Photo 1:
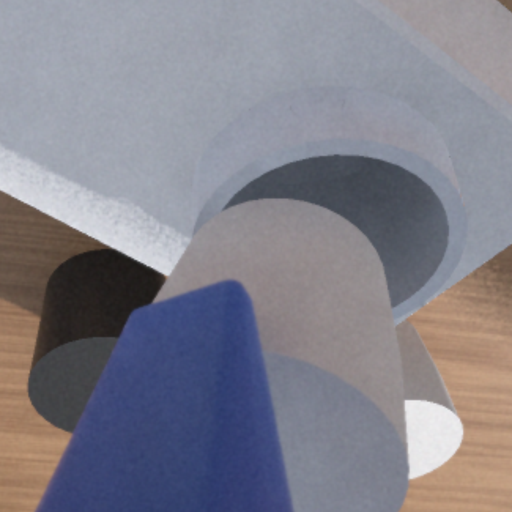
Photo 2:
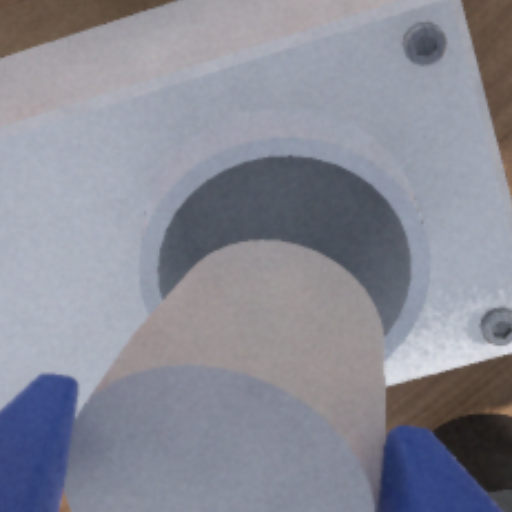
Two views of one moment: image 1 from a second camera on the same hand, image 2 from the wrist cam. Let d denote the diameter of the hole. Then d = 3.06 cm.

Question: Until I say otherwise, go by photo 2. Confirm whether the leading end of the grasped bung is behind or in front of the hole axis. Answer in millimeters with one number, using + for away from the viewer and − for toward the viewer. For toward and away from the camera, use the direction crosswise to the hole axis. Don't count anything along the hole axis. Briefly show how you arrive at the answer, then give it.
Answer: Photo 2: leading end at (275, 335), hole at (284, 273)
Photo 1: leading end at (282, 285), hole at (327, 249)
Let g be the gap along the axis, d the offset away from photo 2's camera, and s the offset to the right in photo 2
s ≈ -1.6 mm
In photo 2 it looks 7.3 mm out along the axis: 0.45 g + 0.89 d + 0.01 s = 7.3
In photo 1 it looks 3.8 mm out along the axis: 0.71 g + 0.34 d + 0.62 s = 3.8
Solving: g = 3.7 mm, d = 6.3 mm
Answer: 6.3
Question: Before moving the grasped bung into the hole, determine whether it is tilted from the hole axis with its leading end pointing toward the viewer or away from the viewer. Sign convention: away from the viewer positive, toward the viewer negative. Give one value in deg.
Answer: -2
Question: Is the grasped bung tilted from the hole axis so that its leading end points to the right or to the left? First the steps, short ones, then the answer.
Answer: Leading end at (275, 335)
30 mm back along its center line: (215, 496)
If it were straight, that would be at (286, 486)
The difference has a component of 72.1 px to the left
At about 10.1 px/mm, that's 72.1 / 10.1 = 7.1 mm
Its back end leans asin(7.1 / 30) = 14° that way, so its leading end points to the right
Answer: Right
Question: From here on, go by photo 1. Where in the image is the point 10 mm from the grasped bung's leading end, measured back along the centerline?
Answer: (272, 336)
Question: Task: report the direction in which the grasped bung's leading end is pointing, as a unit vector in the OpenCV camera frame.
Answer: [0.18, -0.62, 0.77]
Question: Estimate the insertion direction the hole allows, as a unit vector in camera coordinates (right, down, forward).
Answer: [0.00, -0.74, 0.67]
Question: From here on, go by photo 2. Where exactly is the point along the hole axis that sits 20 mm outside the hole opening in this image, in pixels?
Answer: (292, 358)
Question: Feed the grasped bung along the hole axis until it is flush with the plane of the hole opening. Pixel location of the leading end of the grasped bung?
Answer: (274, 320)
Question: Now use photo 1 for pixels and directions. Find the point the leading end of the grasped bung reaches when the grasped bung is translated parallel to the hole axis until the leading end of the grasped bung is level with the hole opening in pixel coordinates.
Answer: (280, 264)
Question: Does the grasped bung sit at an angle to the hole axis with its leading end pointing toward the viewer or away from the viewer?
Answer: Away
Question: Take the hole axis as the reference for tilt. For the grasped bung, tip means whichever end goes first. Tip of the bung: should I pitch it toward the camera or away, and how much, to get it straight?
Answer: Toward, 11°
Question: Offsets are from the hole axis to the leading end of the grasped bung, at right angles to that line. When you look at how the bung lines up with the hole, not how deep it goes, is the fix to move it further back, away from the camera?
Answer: No
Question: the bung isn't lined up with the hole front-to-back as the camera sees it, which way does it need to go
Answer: forward, toward the camera
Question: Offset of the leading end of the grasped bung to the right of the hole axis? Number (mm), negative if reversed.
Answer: -6.3
